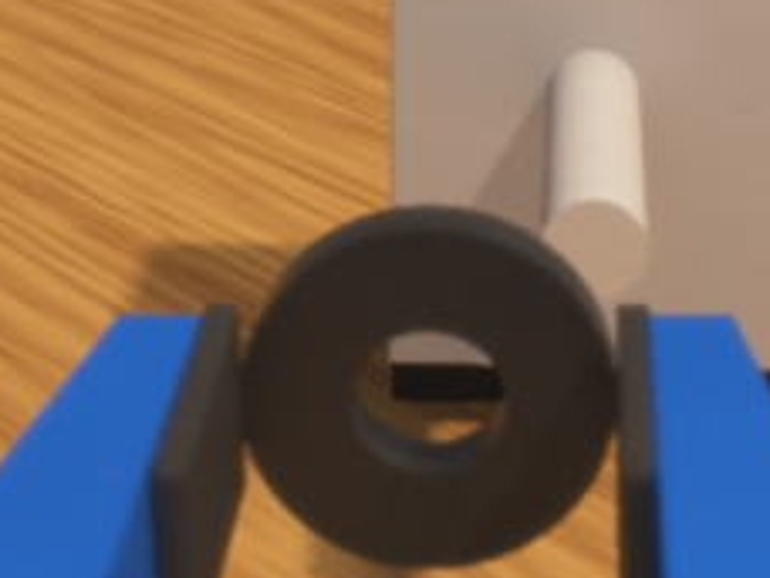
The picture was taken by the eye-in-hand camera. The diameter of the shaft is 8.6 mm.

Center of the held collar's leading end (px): (431, 373)
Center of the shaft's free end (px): (593, 249)
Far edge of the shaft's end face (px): (590, 299)
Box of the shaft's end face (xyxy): [540, 199, 647, 299]
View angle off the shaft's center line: 24°
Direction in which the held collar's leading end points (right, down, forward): [0.00, -0.28, 0.96]
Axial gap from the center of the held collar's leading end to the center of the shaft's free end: 33.0 mm
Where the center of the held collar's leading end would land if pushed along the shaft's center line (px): (457, 178)

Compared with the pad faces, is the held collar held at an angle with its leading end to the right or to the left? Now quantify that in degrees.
0°

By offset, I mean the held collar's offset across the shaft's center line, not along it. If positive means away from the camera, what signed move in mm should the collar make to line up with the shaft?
+5.4 mm

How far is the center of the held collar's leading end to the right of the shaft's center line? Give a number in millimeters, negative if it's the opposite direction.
-11.0

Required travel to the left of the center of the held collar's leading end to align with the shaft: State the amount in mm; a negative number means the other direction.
-11.0

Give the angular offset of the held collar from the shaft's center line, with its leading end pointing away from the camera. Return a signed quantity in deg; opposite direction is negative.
-1
